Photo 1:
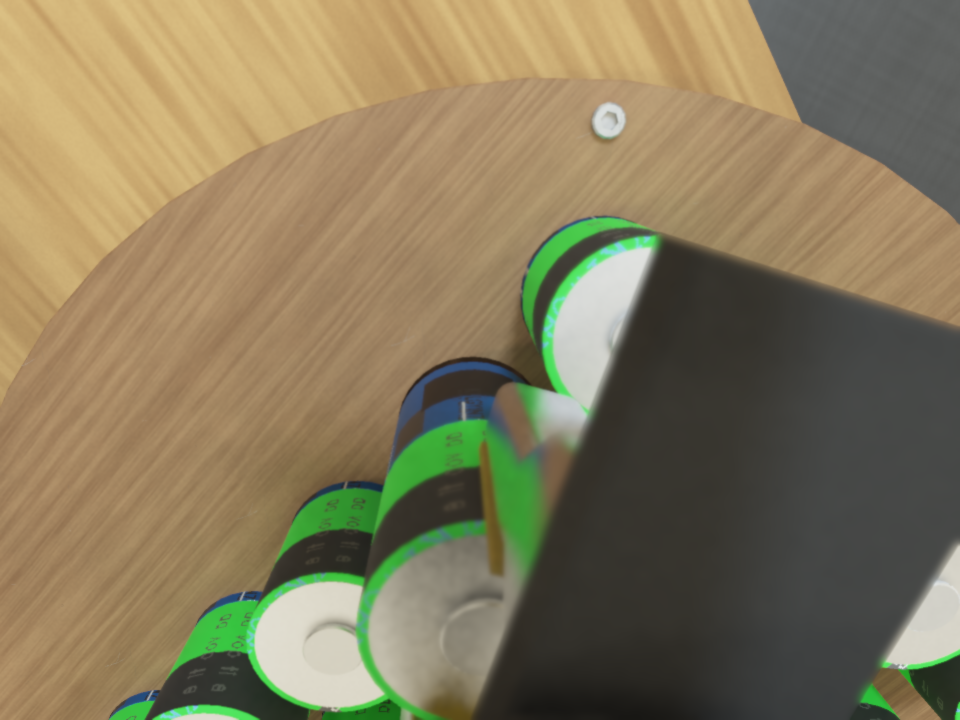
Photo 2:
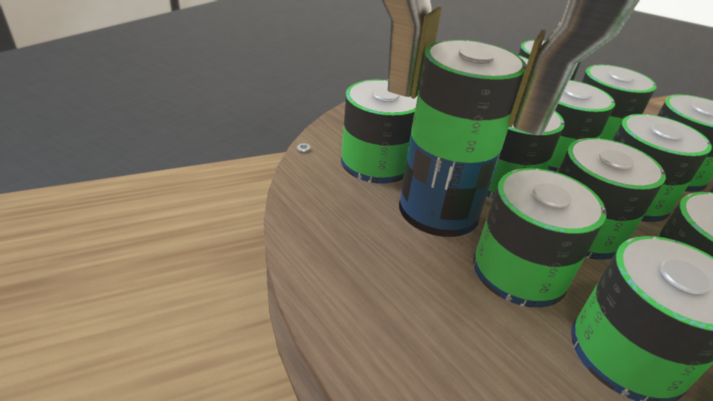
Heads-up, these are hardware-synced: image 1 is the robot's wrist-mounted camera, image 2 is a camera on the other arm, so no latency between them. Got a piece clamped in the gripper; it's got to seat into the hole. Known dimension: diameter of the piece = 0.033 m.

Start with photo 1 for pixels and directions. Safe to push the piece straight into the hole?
Yes. It's lined up and straight, so guide it straight in.
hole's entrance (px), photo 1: (471, 426)
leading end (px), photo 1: (471, 431)
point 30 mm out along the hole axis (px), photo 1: (476, 495)
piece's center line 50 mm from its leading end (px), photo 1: (481, 578)
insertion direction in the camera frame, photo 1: [-0.04, -0.32, 0.95]
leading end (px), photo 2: (440, 203)
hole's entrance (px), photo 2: (439, 209)
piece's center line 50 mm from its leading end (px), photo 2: (468, 88)
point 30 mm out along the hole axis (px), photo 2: (454, 146)
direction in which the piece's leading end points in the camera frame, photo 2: [-0.08, 0.79, 0.61]
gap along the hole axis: 3 mm
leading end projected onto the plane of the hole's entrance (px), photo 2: (438, 209)
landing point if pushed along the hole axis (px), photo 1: (471, 425)
